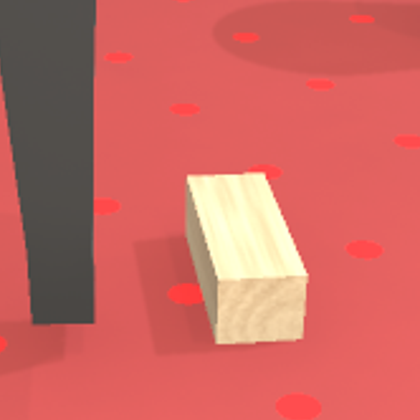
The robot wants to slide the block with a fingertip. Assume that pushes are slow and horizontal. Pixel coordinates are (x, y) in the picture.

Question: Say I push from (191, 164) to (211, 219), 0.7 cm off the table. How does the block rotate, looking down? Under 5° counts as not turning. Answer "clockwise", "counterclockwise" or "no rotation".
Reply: no rotation
